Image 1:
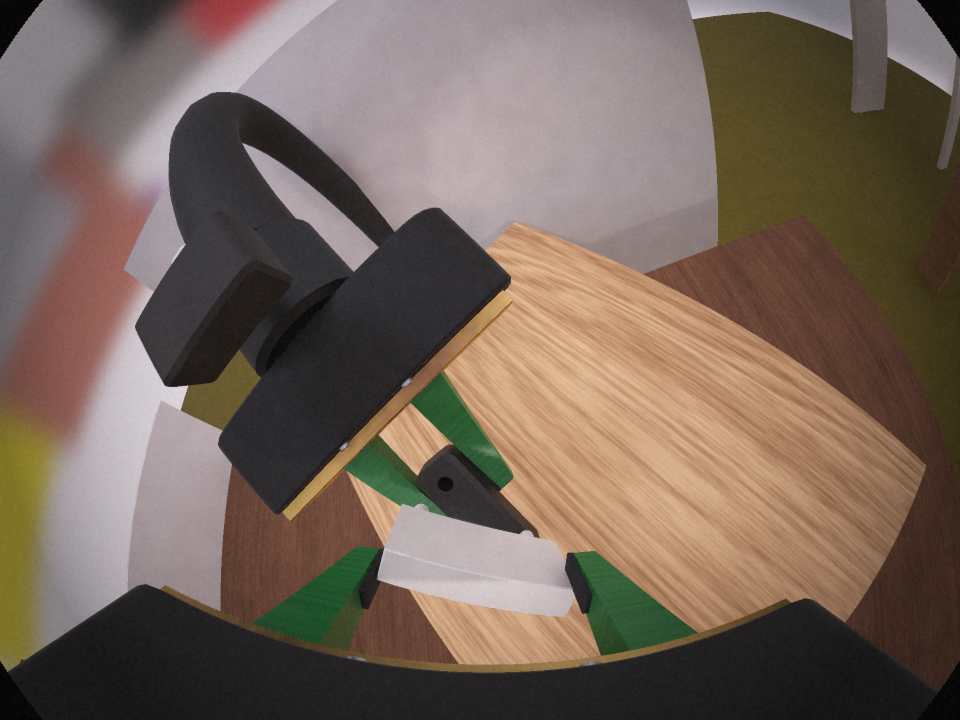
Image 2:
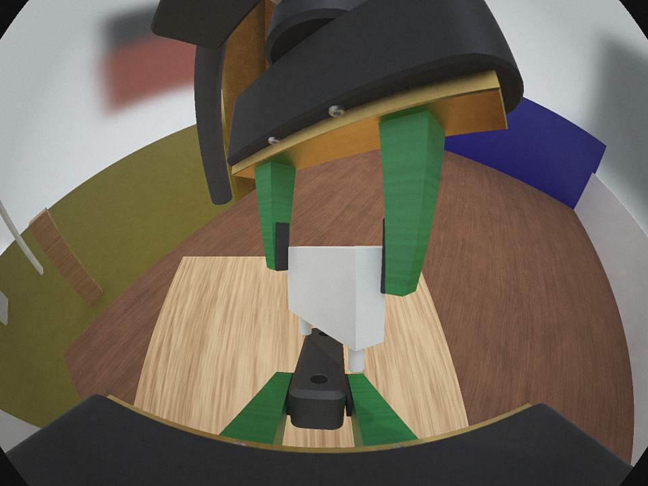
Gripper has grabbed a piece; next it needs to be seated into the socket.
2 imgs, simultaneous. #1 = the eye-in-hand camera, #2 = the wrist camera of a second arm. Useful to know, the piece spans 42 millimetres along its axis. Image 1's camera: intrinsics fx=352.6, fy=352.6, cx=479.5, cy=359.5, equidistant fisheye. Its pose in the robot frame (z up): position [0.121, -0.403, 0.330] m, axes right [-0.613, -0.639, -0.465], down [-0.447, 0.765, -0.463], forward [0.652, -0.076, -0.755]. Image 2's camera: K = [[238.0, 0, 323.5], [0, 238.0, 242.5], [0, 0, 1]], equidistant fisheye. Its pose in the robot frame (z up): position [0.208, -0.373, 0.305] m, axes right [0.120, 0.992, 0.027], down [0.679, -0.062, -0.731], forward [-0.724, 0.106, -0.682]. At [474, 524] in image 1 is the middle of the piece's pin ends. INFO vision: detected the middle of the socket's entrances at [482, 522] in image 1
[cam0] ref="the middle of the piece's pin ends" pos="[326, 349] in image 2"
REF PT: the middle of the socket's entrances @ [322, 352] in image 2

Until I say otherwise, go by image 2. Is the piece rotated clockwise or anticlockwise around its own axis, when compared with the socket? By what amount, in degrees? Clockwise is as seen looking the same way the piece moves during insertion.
32° anticlockwise
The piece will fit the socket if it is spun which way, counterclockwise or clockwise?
clockwise
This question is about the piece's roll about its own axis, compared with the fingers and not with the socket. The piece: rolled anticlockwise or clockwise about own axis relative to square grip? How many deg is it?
16° clockwise
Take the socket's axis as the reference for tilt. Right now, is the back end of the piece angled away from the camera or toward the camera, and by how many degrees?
Away from the camera, 2 degrees
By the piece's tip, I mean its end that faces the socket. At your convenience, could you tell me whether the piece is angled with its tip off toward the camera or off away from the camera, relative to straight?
Toward
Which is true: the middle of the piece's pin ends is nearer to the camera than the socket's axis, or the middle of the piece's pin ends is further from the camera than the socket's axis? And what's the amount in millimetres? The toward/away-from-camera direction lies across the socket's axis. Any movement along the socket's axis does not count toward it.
2.1 mm nearer
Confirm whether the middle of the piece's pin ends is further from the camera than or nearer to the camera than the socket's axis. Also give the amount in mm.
2.1 mm nearer
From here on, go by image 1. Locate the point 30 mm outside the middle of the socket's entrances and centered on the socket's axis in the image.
[482, 565]
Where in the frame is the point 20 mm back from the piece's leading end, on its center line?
[477, 551]
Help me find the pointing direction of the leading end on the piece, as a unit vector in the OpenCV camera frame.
[-0.05, 0.00, 1.00]
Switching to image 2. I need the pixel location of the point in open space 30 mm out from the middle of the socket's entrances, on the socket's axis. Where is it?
[323, 282]
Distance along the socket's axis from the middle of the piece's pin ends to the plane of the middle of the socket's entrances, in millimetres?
2.4 mm
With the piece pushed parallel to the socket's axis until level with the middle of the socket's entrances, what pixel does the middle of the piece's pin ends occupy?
[326, 354]
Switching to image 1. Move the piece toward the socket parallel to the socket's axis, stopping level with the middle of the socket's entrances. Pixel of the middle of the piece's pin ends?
[474, 521]
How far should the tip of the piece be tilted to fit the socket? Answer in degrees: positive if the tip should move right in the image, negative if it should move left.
+3°
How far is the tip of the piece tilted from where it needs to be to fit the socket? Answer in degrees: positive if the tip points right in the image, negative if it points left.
-3°
